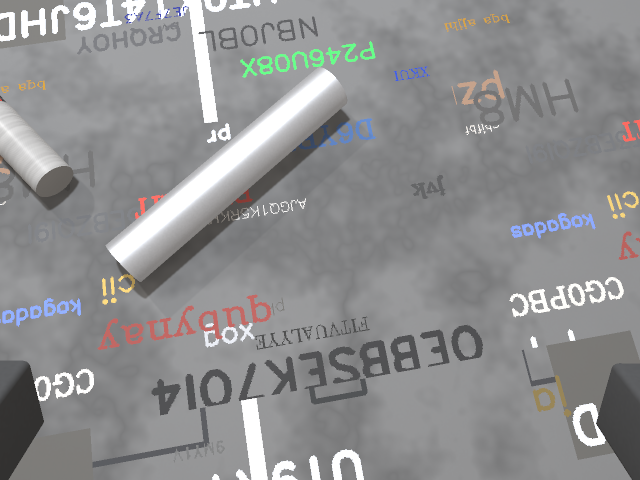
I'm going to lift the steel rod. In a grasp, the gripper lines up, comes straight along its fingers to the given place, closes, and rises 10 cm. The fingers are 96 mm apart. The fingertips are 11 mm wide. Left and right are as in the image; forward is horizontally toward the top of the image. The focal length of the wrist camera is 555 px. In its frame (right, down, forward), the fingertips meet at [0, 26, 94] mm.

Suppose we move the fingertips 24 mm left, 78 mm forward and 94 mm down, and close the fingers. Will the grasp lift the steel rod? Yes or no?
No

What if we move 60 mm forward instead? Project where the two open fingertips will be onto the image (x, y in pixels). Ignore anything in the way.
[79, 78] and [561, 83]
